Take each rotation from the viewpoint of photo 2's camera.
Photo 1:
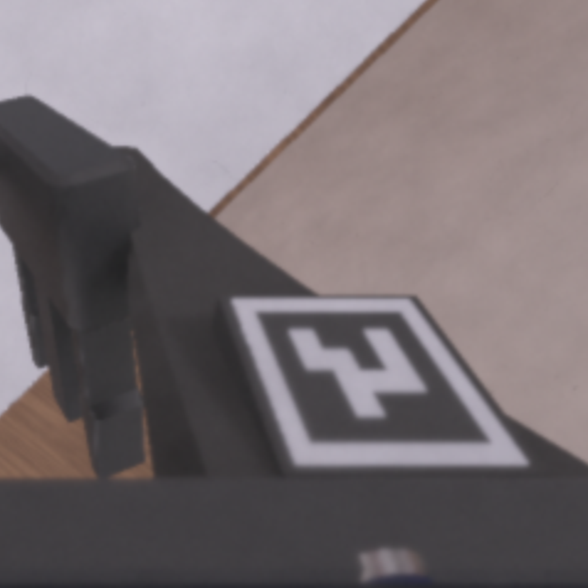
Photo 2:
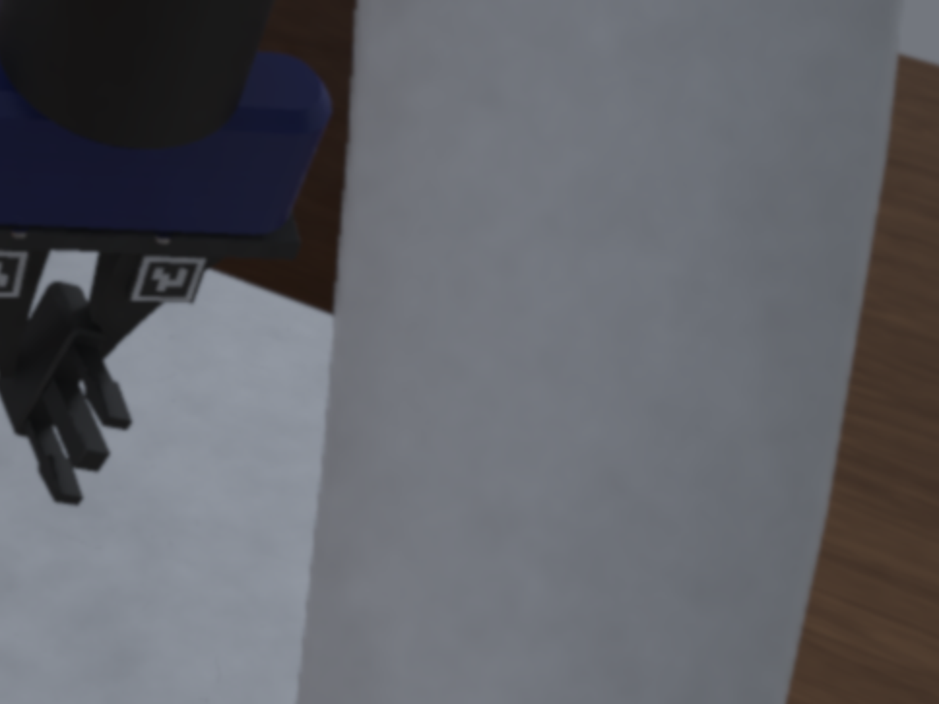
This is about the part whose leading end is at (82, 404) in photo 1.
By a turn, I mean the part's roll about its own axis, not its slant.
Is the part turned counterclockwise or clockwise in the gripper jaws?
clockwise
